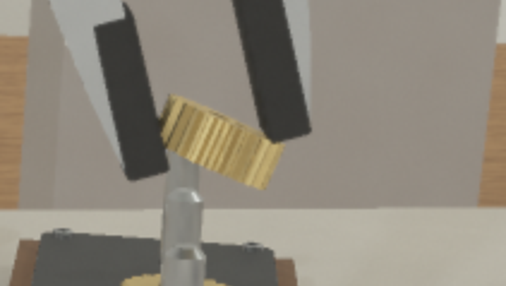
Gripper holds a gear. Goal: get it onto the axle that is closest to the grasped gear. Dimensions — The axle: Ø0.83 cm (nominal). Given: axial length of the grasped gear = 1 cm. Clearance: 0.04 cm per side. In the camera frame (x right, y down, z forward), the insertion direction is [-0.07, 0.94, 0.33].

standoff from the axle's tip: 17.2 mm

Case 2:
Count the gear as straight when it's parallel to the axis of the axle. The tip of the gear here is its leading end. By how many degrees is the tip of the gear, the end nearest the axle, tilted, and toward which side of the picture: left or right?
19° to the left

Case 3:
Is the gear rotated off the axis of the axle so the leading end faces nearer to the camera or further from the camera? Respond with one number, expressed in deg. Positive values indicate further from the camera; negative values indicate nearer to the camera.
-7

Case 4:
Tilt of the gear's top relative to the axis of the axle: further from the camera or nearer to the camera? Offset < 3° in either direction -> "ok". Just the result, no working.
further

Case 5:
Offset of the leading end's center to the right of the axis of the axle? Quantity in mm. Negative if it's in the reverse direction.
+2.9
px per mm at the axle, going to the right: 4.9
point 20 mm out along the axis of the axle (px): (194, 148)
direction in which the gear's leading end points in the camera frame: [-0.40, 0.89, 0.22]
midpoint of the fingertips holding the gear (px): (215, 149)
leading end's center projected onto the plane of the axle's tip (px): (200, 248)
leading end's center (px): (207, 163)
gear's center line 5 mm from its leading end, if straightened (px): (210, 139)
